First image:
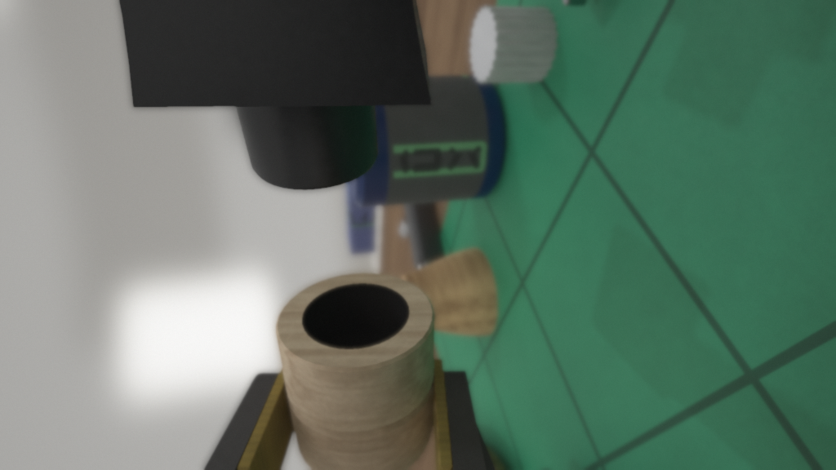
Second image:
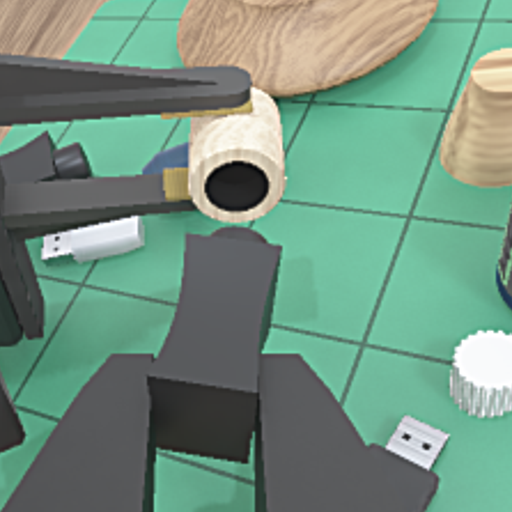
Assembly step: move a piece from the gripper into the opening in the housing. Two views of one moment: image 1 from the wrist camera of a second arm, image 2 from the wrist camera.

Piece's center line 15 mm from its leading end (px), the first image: (295, 28)
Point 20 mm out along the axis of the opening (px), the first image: (345, 186)
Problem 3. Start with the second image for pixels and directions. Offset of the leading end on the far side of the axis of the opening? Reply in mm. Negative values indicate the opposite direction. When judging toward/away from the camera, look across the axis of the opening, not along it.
-3.3
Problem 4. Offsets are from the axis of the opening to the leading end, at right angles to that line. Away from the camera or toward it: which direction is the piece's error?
Toward the camera.
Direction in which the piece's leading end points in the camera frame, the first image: [0.01, 0.80, 0.60]
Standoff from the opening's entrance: 23.7 mm
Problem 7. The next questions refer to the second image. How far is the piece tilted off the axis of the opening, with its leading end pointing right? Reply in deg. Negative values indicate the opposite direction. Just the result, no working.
10
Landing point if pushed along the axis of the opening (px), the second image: (236, 176)
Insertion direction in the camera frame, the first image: [0.00, 0.89, 0.46]
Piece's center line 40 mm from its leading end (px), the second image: (205, 405)
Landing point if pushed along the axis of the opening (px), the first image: (334, 314)
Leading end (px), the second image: (238, 250)
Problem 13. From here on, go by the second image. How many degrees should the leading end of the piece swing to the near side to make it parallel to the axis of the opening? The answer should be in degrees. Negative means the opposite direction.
1
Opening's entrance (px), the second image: (236, 187)
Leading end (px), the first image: (316, 159)
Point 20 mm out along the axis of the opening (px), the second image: (238, 248)
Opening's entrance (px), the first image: (356, 312)
